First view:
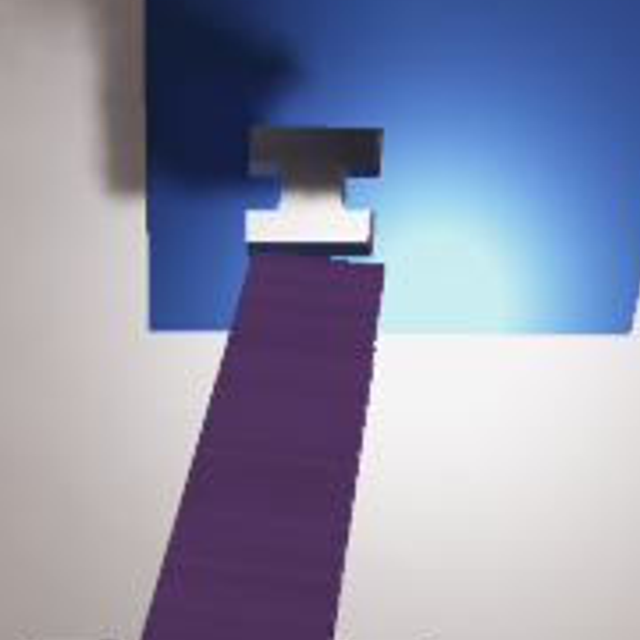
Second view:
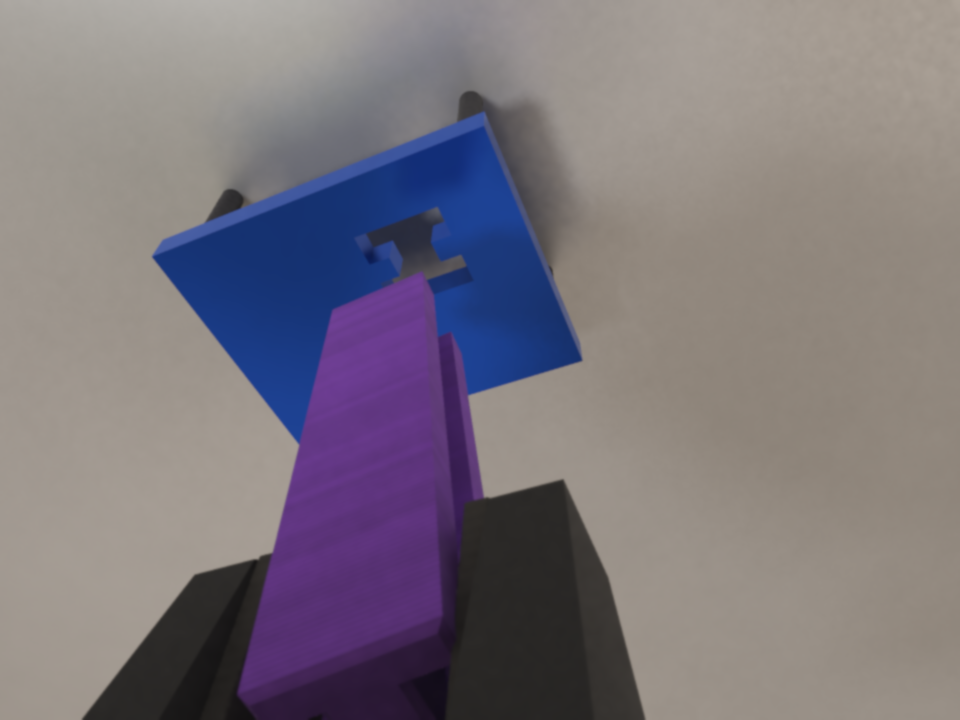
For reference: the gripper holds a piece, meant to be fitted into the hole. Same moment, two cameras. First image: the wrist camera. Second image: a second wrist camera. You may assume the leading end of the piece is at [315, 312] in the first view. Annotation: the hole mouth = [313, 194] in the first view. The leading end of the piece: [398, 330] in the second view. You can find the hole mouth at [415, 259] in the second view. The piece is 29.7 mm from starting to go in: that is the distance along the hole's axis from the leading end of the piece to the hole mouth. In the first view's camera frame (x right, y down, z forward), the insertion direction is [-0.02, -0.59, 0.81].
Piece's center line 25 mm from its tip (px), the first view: [287, 444]
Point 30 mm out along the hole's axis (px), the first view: [334, 275]
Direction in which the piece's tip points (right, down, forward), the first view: [0.17, -0.72, 0.67]
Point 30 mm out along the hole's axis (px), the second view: [400, 356]
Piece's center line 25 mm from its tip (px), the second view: [396, 403]
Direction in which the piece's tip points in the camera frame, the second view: [-0.09, -0.41, 0.91]
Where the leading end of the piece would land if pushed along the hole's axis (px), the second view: [413, 237]
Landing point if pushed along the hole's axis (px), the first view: [297, 228]
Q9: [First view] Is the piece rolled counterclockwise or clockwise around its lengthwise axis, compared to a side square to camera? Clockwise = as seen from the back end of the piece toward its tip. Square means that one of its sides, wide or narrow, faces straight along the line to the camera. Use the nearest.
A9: Counterclockwise
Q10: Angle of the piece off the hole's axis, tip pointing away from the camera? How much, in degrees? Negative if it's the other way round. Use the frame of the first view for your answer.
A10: -8
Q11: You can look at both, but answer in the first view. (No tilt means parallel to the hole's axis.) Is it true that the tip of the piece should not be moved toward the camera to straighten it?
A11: Yes
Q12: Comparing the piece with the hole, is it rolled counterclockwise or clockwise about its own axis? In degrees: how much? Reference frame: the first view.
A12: 0°
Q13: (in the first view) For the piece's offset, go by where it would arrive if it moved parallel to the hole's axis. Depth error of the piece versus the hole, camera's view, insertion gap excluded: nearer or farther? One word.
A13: farther
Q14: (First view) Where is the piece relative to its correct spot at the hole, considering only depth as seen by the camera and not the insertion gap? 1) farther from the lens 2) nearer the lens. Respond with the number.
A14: 1
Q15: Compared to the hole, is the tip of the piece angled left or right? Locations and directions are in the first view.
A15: Right.
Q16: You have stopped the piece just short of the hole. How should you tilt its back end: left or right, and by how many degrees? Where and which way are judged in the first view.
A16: Right, 13°
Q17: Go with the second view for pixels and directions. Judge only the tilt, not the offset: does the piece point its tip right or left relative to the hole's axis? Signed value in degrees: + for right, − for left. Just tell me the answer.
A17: -3
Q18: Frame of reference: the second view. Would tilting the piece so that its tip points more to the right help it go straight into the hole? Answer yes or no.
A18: yes
